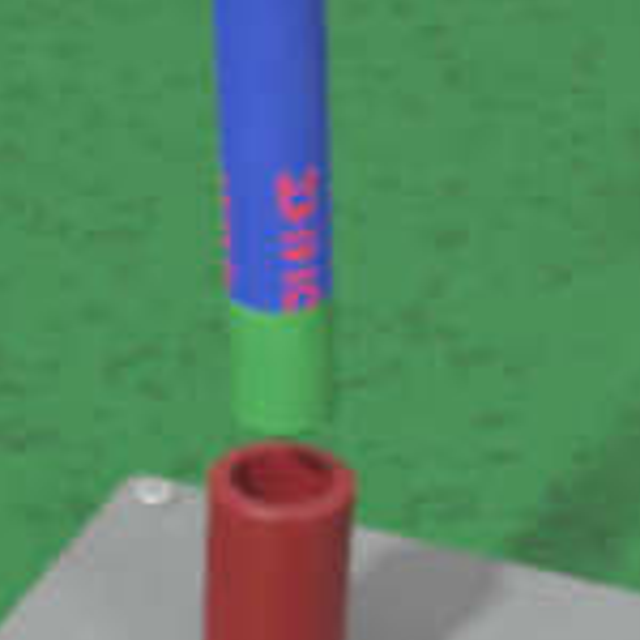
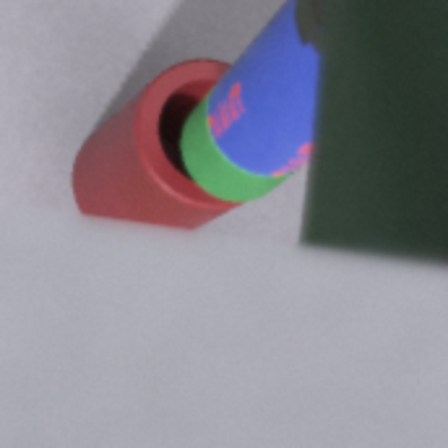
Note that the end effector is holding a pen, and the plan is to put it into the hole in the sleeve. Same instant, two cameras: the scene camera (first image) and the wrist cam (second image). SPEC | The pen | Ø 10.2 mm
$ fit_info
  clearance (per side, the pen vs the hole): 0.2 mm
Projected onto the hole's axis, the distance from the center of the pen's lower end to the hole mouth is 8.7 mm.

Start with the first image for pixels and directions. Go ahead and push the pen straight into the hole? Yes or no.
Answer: No. Swing the pen's tail end 4° right, pivoting on its leading end. Move the pen 3.3 mm farther from the camera. Then push it straight in.
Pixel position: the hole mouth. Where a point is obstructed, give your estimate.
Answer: (282, 476)
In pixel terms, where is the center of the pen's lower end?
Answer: (285, 418)
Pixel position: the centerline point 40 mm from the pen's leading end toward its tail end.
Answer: (270, 35)
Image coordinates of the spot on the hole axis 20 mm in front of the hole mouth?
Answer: (291, 301)
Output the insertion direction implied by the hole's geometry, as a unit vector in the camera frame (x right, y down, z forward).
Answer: [0.02, 0.84, 0.54]
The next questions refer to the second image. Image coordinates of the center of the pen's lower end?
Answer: (233, 149)
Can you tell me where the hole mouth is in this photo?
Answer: (210, 132)
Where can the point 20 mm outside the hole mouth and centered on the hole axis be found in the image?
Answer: (268, 91)
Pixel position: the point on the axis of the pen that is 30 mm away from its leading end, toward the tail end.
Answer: (306, 77)
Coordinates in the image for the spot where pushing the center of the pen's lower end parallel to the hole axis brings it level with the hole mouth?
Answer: (209, 165)
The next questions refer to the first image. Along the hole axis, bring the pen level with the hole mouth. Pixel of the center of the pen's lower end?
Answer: (281, 493)
